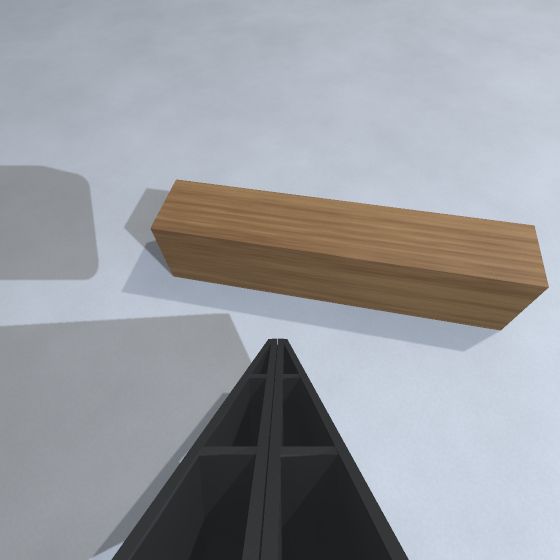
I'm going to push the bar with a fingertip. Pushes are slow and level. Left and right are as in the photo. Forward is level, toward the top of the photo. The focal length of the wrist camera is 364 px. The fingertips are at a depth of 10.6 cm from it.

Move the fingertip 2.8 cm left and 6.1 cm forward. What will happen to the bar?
It slides, and turns clockwise by about 15° (seen from above).
